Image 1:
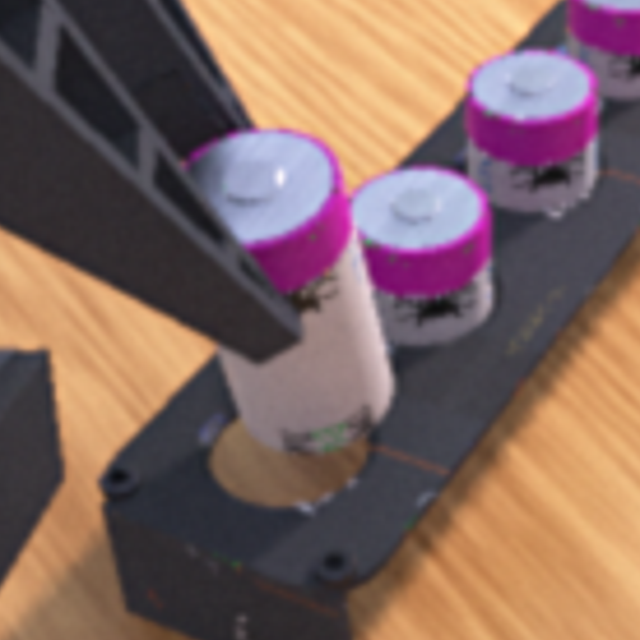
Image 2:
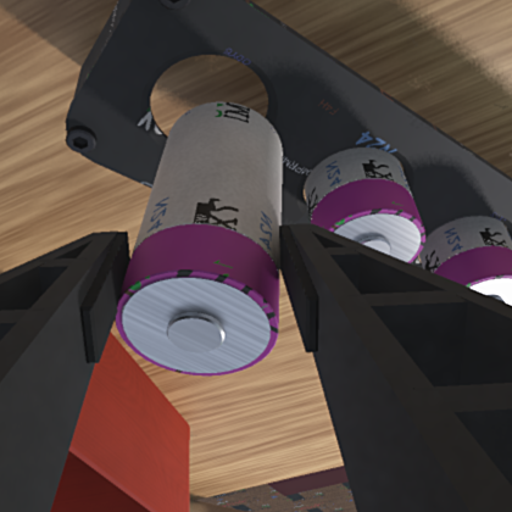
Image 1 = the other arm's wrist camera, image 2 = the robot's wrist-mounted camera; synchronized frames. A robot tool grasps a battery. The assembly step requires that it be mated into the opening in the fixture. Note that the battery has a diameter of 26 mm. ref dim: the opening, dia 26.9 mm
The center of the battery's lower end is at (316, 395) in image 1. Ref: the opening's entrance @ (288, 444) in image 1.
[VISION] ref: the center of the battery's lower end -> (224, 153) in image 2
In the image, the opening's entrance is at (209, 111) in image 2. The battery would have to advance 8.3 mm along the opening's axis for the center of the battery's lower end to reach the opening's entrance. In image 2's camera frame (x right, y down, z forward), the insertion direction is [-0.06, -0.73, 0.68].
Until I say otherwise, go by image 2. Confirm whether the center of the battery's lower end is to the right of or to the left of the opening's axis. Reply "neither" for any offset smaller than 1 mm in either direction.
right
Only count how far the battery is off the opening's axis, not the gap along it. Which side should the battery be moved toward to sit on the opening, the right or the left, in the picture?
left
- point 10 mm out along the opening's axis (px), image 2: (210, 138)
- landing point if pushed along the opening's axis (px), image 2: (223, 130)
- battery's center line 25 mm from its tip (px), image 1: (287, 297)
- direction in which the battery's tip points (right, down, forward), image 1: [0.07, 0.65, 0.76]
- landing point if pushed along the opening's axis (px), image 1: (320, 429)
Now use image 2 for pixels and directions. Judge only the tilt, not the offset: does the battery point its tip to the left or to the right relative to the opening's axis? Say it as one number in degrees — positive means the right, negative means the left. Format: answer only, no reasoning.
7
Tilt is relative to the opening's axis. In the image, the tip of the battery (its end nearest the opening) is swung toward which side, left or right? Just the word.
right
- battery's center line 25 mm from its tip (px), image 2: (212, 226)
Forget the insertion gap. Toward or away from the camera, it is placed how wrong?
Too far away from the camera
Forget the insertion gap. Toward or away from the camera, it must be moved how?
Toward the camera
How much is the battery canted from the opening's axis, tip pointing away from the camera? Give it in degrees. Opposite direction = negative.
6
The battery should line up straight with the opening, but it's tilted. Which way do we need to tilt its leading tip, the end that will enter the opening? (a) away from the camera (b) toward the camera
b
